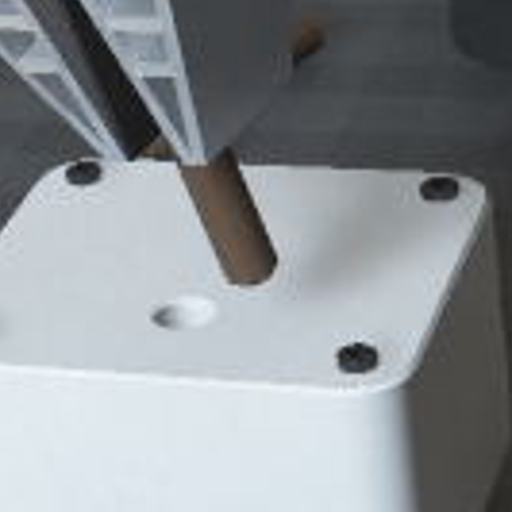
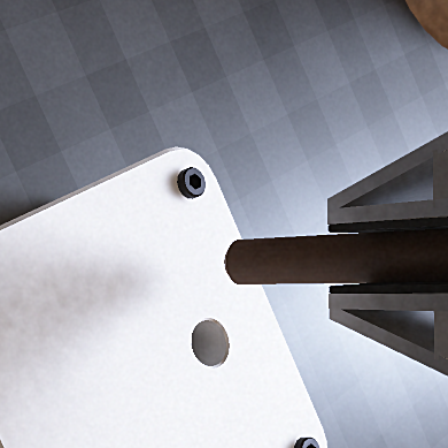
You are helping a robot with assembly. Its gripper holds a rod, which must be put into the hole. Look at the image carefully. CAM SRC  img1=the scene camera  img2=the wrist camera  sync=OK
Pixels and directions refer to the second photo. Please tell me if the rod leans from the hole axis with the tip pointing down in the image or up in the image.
Up

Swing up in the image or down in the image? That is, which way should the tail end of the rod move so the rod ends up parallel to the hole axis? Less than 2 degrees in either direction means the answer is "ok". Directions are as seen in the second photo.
Up

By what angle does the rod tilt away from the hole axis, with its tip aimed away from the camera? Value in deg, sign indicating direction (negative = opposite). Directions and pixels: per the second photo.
-11

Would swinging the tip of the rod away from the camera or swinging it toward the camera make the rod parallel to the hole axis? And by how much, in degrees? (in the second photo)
Away, 11 degrees
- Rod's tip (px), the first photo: (255,275)
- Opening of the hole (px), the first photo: (183,313)
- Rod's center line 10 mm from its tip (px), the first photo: (219,192)
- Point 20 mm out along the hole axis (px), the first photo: (161,135)
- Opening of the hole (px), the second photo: (210,342)
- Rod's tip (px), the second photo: (233,262)
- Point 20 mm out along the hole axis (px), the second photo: (333,322)
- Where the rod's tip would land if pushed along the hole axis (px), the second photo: (198,271)
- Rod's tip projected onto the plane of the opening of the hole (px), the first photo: (261,333)
